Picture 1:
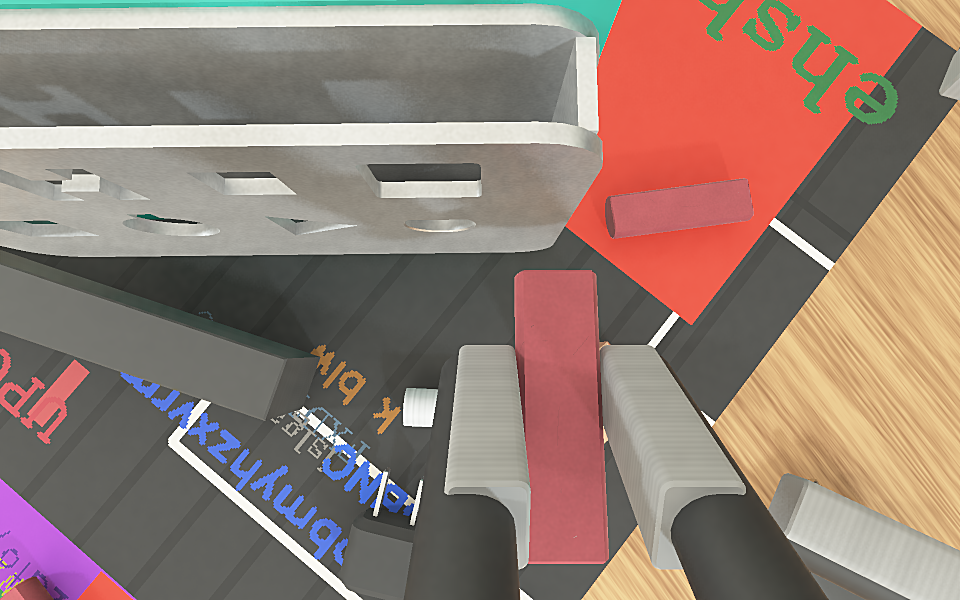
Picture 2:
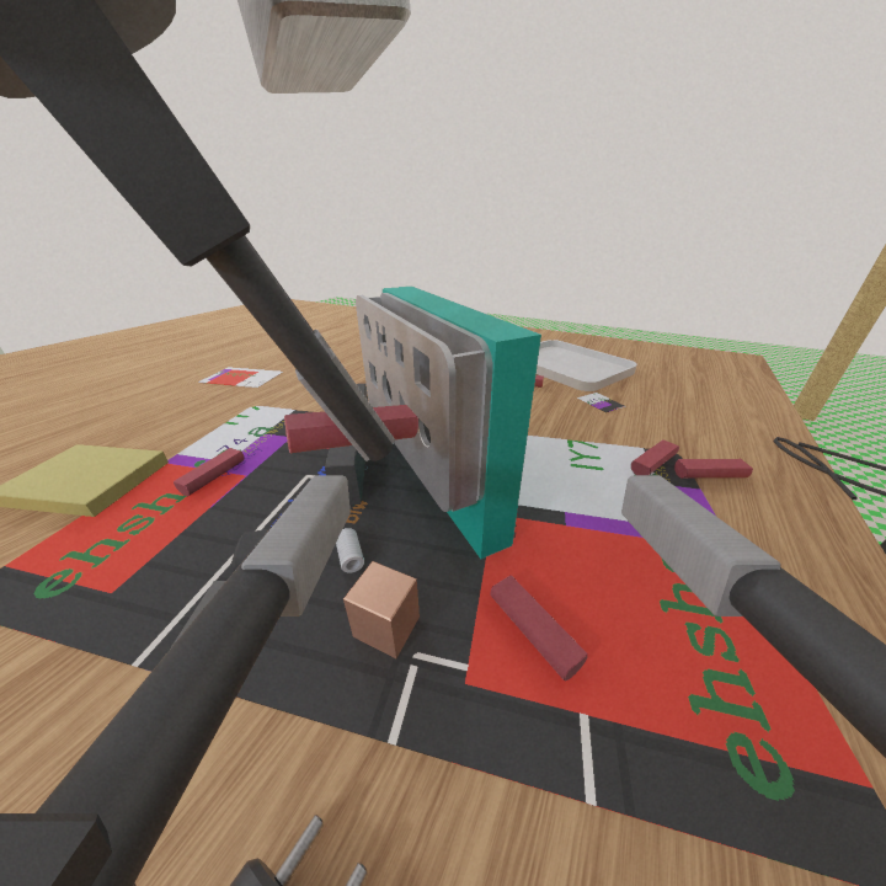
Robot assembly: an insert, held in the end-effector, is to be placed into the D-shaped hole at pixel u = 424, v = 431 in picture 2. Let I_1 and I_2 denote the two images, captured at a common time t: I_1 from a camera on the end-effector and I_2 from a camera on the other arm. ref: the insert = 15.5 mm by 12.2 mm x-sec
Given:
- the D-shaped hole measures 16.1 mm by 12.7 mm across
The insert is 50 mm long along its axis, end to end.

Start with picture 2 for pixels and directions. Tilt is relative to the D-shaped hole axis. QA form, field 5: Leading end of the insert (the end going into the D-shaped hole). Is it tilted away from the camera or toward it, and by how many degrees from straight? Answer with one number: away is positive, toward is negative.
3°
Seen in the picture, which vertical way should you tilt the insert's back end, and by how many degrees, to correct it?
Down, 7°
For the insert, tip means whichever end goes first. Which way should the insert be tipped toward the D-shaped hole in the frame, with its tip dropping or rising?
rising
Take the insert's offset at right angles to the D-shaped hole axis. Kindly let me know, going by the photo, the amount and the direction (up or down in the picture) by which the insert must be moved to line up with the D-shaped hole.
Down, 7.0 mm
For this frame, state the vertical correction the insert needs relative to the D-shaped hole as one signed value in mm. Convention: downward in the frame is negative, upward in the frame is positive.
-7.0 mm
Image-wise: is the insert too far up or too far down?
Too far up
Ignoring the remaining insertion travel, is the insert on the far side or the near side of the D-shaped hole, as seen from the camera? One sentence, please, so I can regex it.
It is on the near side.
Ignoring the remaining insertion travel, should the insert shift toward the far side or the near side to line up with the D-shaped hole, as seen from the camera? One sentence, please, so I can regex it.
It should shift toward the far side.
